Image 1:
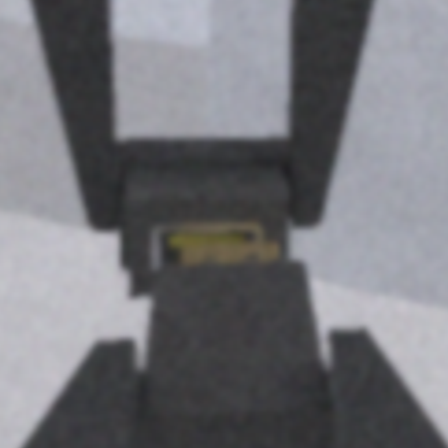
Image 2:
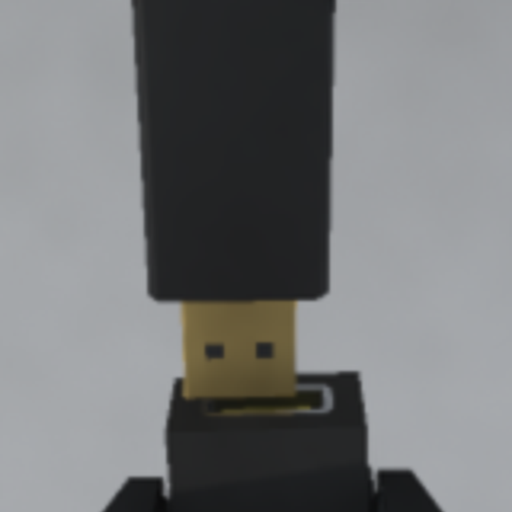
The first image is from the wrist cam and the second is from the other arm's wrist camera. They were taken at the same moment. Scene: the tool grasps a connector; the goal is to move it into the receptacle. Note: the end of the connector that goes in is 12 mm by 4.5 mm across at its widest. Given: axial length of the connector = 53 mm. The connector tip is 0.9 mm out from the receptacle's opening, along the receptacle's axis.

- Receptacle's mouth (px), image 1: (208, 249)
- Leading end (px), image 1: (230, 259)
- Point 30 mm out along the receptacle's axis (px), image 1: (216, 346)
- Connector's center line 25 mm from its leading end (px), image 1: (233, 334)
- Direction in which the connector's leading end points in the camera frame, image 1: [-0.05, -0.32, 0.95]
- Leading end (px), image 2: (240, 389)
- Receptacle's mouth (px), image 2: (266, 400)
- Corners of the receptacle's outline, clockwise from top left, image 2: (210, 392), (323, 388), (325, 409), (207, 412)
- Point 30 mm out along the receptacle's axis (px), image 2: (254, 124)
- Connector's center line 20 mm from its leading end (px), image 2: (237, 213)
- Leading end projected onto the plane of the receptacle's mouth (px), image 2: (240, 396)
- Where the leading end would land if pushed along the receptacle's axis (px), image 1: (230, 257)
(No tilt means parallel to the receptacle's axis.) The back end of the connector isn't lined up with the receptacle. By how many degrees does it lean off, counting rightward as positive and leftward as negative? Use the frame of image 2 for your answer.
+1.9°
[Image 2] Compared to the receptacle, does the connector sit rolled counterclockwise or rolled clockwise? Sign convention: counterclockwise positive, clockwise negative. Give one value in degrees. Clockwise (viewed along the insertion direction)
2.4
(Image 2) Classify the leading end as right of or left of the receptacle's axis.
Left
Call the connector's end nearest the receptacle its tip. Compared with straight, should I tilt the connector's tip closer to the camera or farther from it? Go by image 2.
Closer to the camera.
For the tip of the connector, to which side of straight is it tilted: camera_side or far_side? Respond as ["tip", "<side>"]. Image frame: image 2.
["tip", "far_side"]
